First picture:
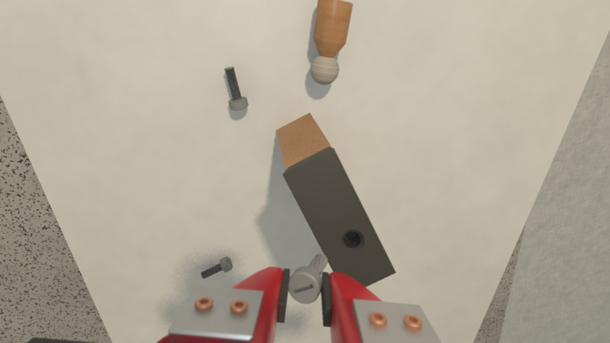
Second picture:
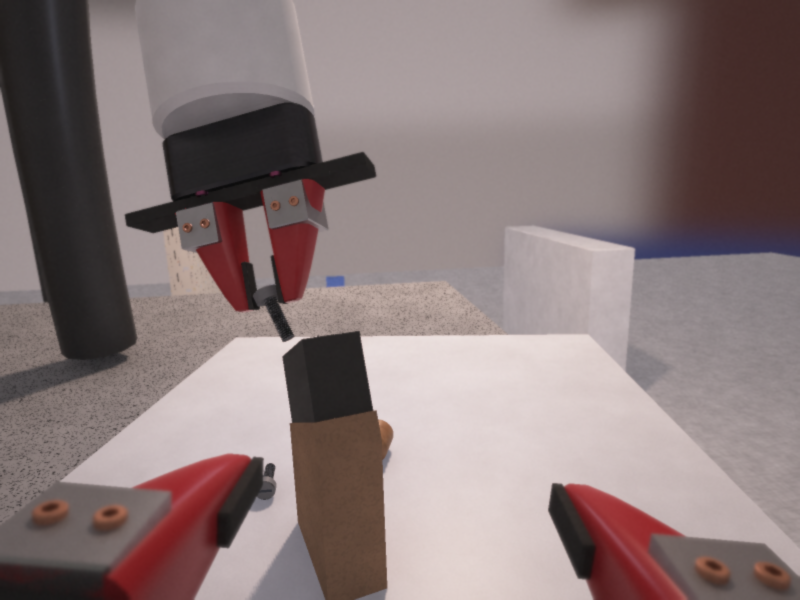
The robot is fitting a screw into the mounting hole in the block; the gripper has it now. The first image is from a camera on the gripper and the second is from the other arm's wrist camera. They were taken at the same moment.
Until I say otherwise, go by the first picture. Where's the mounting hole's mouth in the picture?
[352, 241]

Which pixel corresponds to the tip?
[321, 260]

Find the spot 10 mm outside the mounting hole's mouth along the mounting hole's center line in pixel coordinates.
[356, 249]

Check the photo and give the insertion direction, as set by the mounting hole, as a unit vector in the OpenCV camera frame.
[0.01, -0.11, 0.99]

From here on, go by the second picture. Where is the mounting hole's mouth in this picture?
[324, 341]

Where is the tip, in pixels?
[288, 339]

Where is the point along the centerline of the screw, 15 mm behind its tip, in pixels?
[273, 308]

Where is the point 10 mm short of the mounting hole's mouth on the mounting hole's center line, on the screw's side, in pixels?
[320, 319]

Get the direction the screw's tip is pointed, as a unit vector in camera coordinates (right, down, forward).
[0.46, 0.87, -0.15]

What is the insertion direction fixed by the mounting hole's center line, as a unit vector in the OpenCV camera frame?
[0.18, 0.97, -0.16]

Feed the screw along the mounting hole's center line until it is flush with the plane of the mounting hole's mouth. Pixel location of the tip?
[289, 346]

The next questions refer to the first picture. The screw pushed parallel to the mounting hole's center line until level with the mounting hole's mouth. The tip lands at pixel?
[320, 257]

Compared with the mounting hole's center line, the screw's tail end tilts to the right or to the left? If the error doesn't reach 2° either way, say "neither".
left

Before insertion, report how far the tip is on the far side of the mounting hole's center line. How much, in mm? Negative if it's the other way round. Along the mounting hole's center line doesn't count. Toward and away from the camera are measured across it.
+3.6

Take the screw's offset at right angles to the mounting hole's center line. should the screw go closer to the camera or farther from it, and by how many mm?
closer to the camera, 3.6 mm

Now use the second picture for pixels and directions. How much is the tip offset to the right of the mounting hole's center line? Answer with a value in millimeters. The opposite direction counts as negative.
-14.7

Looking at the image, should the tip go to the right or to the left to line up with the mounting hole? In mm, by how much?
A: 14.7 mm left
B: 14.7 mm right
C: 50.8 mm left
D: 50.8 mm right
B
